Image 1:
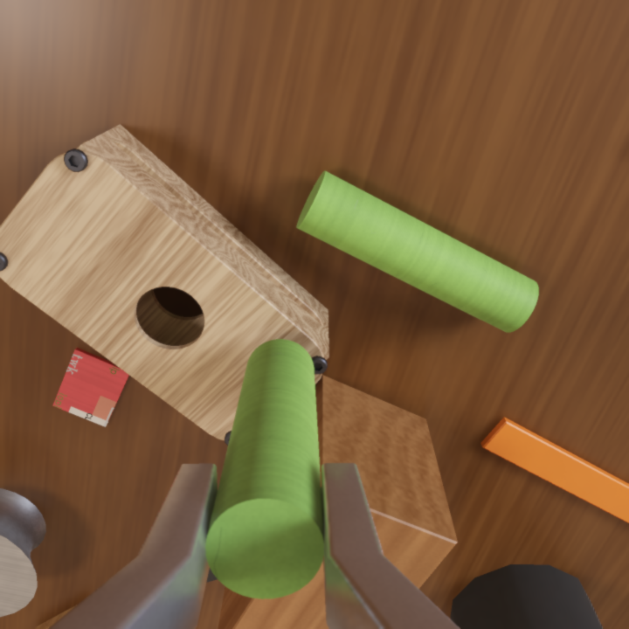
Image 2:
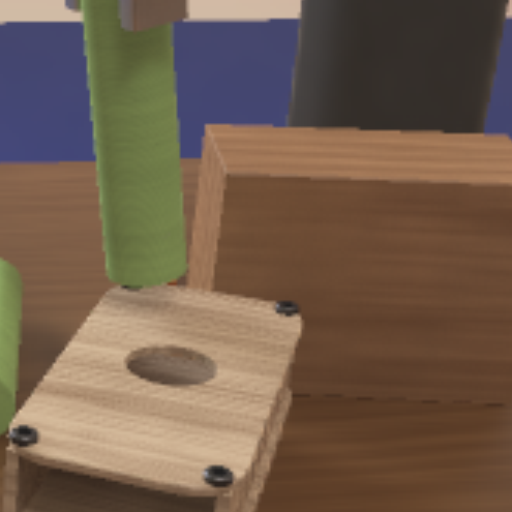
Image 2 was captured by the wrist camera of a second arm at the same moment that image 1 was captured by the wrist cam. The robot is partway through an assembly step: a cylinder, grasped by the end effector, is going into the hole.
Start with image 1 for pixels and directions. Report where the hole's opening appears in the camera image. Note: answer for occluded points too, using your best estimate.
(169, 318)
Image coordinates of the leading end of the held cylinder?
(280, 370)
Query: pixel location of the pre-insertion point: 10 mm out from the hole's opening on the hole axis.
(162, 332)
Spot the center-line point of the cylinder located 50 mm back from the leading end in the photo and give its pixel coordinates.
(273, 446)
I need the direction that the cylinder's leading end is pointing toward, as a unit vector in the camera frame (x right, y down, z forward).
[-0.03, -0.29, 0.96]
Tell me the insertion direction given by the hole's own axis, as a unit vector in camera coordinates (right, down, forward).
[0.01, -0.45, 0.89]
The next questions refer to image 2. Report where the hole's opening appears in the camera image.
(171, 365)
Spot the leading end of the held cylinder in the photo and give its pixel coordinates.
(146, 269)
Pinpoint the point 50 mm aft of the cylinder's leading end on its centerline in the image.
(132, 94)
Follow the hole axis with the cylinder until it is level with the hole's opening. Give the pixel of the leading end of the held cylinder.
(143, 303)
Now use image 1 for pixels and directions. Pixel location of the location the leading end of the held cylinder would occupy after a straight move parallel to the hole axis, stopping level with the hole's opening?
(282, 355)
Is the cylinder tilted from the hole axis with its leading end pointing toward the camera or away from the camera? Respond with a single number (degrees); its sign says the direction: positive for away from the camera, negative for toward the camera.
10
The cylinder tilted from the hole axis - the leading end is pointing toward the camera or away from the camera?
Away
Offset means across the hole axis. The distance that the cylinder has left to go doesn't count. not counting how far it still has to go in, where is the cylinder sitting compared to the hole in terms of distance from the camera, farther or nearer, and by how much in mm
farther, 1.5 mm
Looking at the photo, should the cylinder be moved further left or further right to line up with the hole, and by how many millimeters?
Further left, 39.4 mm
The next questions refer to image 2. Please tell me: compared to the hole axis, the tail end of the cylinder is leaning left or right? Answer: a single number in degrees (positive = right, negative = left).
-9
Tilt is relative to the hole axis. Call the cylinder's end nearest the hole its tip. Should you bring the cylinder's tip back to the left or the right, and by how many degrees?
The left, 9°
